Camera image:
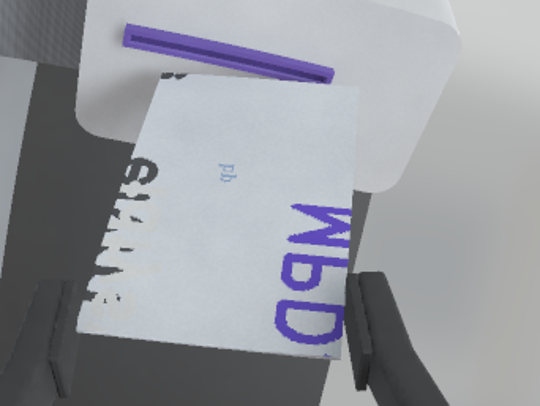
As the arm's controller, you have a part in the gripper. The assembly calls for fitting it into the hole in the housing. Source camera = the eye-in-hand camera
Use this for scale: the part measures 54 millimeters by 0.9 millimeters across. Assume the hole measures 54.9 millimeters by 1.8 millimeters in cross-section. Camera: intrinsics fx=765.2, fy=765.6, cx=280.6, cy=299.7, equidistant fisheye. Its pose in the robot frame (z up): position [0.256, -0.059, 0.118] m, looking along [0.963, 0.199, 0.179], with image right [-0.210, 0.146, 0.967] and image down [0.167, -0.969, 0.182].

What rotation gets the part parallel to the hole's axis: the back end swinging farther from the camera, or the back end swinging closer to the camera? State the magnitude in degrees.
4 degrees closer
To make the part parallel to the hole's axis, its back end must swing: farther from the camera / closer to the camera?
Closer
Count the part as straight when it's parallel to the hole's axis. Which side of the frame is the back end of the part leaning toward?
Left
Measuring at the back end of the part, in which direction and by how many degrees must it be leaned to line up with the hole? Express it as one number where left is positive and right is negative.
-4°
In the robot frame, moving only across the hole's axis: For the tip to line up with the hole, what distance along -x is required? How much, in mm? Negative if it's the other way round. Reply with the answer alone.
+0.9
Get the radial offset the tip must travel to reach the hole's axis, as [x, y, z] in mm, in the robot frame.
[-0.9, 0.5, -9.4]
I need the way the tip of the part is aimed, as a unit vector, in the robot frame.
[0.41, 0.91, 0.07]
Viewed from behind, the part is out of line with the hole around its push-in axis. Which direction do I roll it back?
Clockwise
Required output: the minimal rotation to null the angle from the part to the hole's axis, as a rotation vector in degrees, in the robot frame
[-3, 2, -5]
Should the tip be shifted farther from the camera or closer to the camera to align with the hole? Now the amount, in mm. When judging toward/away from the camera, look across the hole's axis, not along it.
2.2 mm closer
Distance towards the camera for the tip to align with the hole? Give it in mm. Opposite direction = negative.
+2.2
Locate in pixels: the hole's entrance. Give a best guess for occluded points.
(228, 58)
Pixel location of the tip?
(259, 79)
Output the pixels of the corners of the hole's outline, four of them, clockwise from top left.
(132, 36), (323, 77), (321, 83), (132, 42)
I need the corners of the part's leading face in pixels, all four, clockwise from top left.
(167, 72), (354, 86), (353, 89), (167, 74)
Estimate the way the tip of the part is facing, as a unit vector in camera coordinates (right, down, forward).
[0.11, -0.80, 0.59]
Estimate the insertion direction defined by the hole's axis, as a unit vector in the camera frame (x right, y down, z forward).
[0.03, -0.77, 0.64]
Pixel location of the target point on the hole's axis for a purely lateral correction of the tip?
(226, 69)
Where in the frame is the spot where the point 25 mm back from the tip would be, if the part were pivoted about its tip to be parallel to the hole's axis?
(254, 135)
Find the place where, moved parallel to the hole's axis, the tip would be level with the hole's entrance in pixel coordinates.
(260, 69)
